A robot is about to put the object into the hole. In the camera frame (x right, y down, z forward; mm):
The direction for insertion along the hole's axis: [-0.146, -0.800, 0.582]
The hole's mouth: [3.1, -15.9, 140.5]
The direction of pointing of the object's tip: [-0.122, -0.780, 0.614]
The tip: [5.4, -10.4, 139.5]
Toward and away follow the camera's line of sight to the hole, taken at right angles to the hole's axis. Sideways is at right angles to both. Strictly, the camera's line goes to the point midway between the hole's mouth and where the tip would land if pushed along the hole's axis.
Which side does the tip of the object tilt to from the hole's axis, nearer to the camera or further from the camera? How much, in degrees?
Further, 2 deg

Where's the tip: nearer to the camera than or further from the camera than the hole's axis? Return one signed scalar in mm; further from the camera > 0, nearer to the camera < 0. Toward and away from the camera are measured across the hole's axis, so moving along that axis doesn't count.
2.6

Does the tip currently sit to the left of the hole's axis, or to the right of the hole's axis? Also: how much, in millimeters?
Right, 1.2 mm

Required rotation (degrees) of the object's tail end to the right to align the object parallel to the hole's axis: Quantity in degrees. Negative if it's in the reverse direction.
1
